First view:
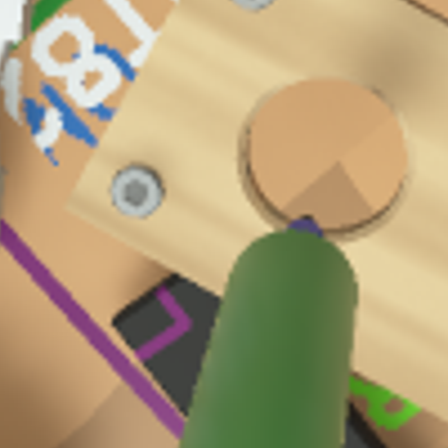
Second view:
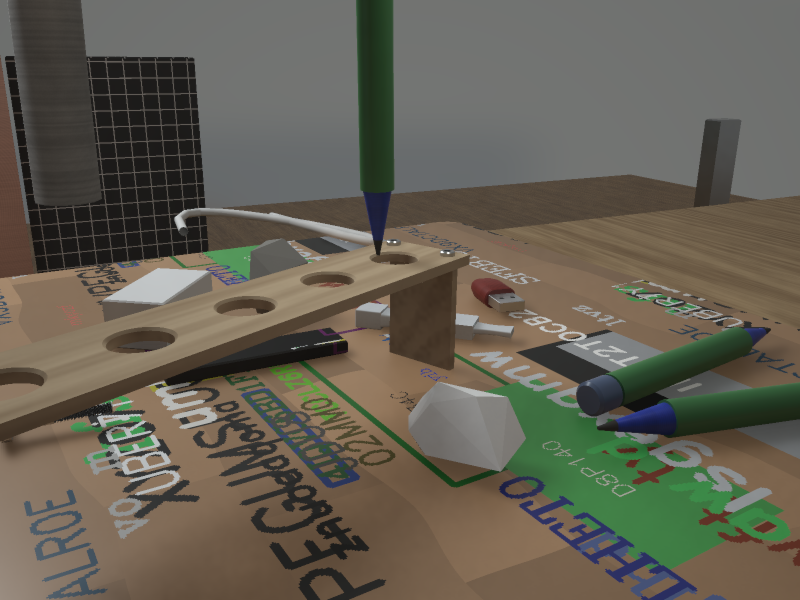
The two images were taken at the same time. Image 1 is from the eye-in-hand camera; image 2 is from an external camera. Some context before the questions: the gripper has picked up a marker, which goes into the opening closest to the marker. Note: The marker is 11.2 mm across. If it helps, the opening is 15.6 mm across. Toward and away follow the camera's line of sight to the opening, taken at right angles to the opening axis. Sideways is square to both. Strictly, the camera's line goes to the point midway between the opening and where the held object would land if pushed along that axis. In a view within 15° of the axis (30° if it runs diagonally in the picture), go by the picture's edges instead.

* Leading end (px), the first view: (307, 219)
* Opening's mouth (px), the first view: (325, 159)
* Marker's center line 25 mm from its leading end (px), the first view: (291, 301)
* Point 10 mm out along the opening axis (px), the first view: (315, 185)
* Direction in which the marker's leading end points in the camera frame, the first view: [-0.04, -0.18, 0.98]
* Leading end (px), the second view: (378, 255)
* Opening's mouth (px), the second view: (394, 257)
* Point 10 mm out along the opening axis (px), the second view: (394, 228)
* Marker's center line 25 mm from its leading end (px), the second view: (377, 181)
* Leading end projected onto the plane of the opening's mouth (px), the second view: (378, 255)
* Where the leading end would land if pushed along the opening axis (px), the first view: (307, 219)
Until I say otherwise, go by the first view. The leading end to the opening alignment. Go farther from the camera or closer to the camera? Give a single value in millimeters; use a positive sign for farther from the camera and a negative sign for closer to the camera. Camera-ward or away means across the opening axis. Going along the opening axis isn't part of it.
-6.2
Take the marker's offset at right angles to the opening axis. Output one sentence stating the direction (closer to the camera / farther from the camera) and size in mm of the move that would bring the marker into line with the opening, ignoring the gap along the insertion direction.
Move it 6.2 mm closer to the camera.
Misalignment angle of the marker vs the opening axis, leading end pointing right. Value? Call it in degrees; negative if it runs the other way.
-2
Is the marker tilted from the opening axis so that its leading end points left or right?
Left
